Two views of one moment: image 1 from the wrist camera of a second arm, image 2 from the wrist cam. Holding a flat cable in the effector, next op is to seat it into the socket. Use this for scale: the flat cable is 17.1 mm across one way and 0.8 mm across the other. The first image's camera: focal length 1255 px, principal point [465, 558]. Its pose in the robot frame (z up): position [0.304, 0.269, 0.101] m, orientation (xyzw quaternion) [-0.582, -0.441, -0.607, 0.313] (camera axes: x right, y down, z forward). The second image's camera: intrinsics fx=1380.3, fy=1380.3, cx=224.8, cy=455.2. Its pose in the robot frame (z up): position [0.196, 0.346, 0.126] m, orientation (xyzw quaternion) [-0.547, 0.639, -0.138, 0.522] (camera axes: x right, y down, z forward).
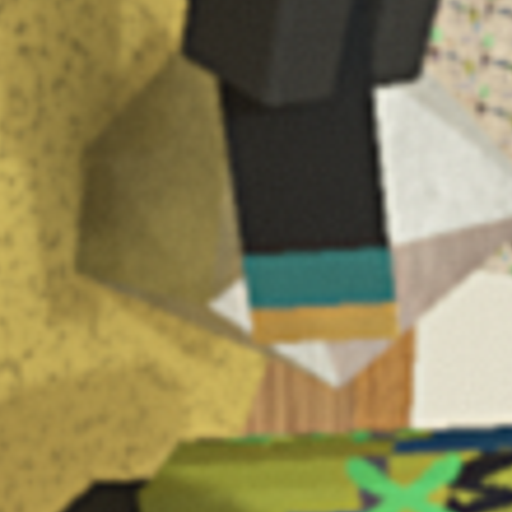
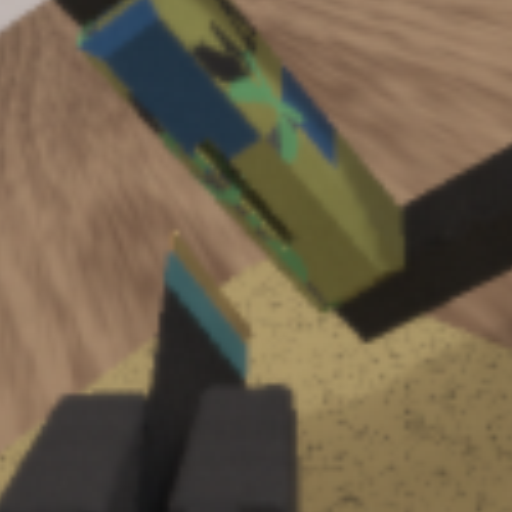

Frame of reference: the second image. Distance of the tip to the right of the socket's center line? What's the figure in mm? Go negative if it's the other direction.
-3.7
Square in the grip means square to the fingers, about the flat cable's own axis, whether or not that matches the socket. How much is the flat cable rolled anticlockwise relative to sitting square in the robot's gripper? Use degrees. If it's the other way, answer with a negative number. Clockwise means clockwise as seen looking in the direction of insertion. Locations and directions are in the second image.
27.0
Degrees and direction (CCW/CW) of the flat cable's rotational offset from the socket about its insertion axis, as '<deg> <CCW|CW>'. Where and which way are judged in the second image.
6.5 CW
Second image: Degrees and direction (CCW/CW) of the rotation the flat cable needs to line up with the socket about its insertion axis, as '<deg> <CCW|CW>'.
6.5 CCW
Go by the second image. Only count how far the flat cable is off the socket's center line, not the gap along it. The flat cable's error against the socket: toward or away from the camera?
Away
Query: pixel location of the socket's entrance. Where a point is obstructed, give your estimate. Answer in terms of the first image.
[349, 438]
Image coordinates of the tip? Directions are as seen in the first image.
[326, 341]
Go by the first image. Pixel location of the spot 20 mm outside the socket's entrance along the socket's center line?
[330, 257]
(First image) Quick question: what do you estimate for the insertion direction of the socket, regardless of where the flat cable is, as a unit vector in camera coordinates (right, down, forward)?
[0.06, 0.91, 0.41]
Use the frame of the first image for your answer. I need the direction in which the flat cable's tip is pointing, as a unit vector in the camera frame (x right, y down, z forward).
[0.08, 0.92, 0.38]
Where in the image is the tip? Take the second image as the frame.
[211, 281]
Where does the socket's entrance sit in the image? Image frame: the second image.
[248, 195]
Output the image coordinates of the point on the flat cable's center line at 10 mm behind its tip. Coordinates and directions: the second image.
[205, 335]
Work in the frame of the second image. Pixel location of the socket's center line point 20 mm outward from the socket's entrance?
[242, 292]
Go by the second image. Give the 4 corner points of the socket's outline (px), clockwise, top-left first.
[197, 147], [208, 140], [296, 240], [286, 247]
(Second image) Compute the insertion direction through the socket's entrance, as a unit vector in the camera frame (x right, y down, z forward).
[0.05, -0.69, 0.73]
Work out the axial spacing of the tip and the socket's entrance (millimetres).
9.3
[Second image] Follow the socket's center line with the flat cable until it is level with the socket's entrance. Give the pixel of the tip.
[215, 238]
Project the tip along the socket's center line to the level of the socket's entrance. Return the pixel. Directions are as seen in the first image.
[334, 419]
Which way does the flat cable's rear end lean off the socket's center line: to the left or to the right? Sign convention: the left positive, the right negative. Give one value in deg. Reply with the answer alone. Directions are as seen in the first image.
1.0
